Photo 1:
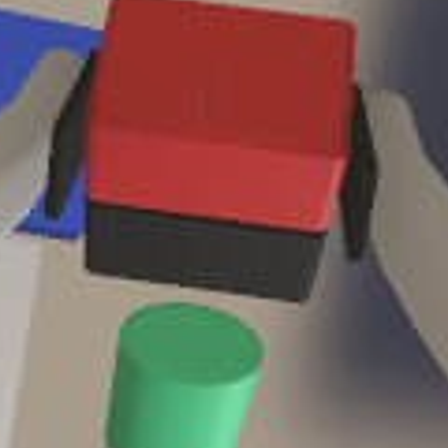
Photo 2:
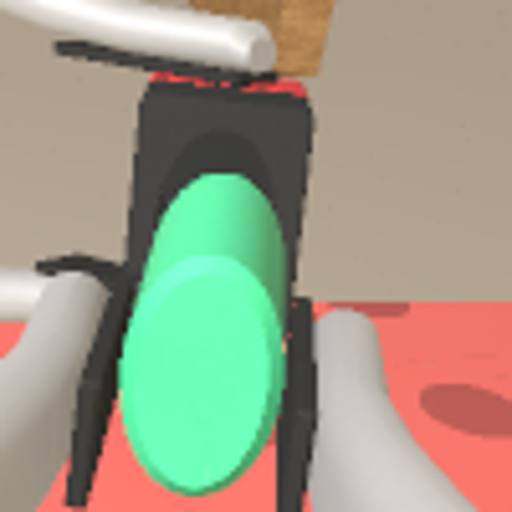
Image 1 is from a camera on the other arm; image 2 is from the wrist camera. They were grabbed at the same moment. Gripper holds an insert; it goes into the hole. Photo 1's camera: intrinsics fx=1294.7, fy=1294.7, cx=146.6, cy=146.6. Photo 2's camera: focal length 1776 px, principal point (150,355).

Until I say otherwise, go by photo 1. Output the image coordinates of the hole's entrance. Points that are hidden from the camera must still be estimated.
(204,223)
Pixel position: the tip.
(192,338)
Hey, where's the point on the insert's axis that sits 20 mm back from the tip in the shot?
(176,408)
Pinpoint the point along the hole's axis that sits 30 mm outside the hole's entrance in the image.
(187,349)
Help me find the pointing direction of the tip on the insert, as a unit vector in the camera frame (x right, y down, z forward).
[0.09, -0.63, -0.78]
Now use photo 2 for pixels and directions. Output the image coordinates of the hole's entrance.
(215,221)
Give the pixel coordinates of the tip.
(216,273)
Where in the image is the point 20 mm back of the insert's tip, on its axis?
(207,337)
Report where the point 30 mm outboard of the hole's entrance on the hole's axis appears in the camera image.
(210,283)
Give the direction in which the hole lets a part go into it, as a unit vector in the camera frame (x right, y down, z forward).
[0.05, -0.26, 0.96]
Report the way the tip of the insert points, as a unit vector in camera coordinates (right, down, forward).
[0.07, -0.31, 0.95]
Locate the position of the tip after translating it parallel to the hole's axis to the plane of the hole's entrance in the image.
(220,217)
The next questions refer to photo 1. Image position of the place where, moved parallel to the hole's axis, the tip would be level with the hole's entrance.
(209,220)
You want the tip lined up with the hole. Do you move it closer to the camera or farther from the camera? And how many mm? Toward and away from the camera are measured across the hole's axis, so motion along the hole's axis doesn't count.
0 mm
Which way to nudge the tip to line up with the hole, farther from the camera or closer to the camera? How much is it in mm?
0 mm
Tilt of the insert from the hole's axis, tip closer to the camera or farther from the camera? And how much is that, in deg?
1° farther
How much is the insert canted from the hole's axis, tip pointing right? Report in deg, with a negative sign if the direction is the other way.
+3
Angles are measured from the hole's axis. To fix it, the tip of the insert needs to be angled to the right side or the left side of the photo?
It needs to be angled to the left side.
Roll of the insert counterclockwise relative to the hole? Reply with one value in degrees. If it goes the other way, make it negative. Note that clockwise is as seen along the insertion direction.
0
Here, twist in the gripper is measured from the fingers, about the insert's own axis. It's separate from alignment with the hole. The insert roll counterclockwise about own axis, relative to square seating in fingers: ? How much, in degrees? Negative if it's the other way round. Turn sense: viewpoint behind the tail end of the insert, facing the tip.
+2
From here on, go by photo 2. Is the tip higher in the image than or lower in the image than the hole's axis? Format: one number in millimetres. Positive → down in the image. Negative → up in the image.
0
